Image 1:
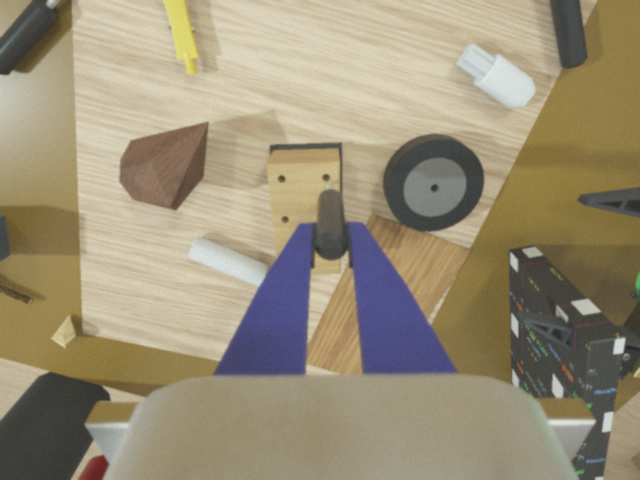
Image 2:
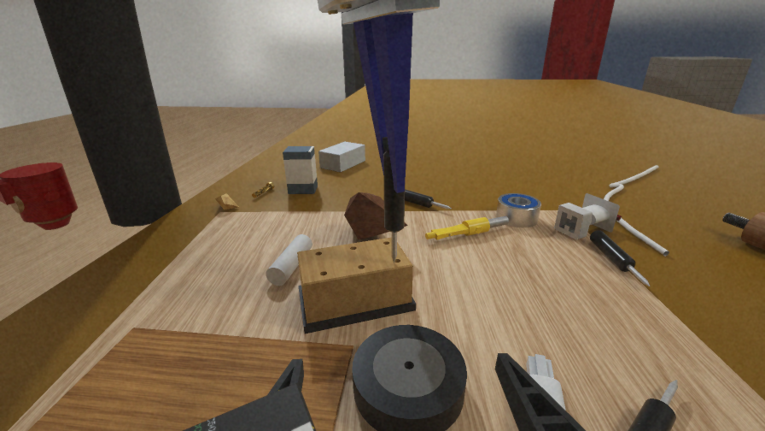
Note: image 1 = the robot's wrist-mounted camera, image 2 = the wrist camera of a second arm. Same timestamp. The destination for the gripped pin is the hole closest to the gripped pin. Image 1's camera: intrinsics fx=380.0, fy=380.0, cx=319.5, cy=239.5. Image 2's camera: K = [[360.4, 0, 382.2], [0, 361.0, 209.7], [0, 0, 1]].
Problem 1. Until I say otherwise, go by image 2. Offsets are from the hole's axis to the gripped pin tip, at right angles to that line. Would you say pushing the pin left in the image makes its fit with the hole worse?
Yes
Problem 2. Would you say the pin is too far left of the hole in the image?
Yes
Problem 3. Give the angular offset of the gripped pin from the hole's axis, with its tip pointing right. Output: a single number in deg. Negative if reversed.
0
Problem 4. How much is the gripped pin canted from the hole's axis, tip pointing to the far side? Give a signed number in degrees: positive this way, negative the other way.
0
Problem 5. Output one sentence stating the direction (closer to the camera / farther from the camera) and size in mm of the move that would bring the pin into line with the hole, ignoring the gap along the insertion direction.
Move it 2.8 mm farther from the camera.
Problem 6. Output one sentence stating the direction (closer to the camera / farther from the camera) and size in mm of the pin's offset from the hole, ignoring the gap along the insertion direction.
The pin is 2.8 mm closer to the camera.
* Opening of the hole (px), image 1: (326, 177)
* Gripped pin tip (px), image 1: (330, 182)
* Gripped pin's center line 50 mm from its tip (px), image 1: (330, 221)
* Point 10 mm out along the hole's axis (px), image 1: (326, 183)
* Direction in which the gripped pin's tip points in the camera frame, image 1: [0.02, -0.46, 0.89]
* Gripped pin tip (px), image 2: (394, 262)
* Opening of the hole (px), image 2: (397, 260)
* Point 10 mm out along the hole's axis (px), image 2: (397, 247)
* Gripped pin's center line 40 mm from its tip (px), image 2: (394, 207)
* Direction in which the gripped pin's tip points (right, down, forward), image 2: [0.01, 0.90, 0.43]
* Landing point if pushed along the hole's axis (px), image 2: (394, 263)
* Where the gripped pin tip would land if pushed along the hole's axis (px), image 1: (330, 182)
